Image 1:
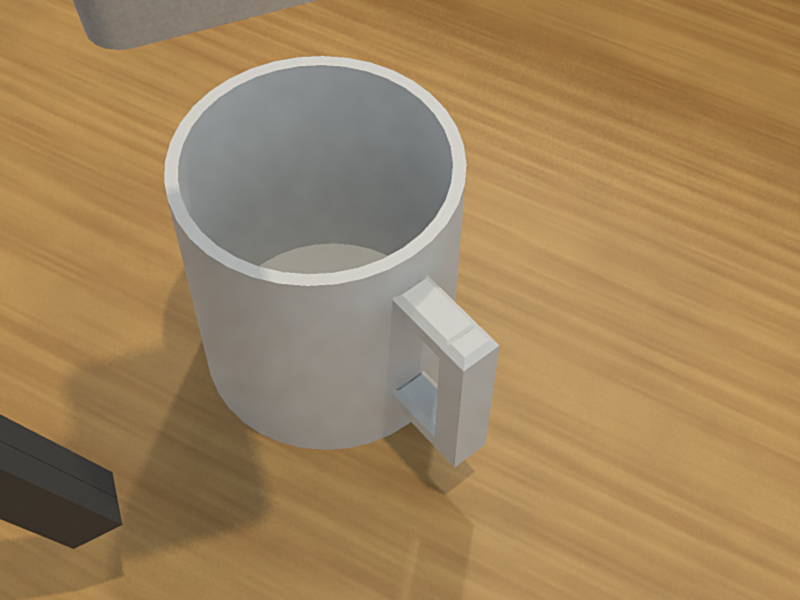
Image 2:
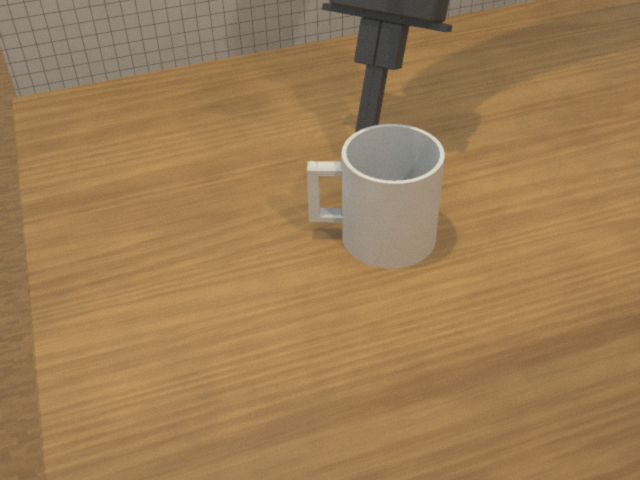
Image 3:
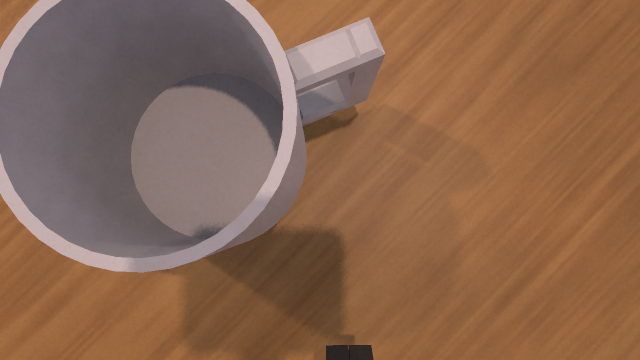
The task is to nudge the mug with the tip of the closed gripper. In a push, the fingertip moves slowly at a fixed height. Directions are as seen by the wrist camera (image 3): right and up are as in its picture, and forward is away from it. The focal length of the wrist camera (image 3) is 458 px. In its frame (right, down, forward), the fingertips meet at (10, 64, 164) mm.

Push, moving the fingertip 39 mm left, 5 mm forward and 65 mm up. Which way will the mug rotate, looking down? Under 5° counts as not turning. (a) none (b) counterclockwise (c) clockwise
a

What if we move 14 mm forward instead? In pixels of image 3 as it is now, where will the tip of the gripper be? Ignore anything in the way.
(345, 345)

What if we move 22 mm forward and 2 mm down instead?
(344, 342)

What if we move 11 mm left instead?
(317, 359)

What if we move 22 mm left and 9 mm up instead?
(286, 333)

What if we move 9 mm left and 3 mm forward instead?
(322, 356)
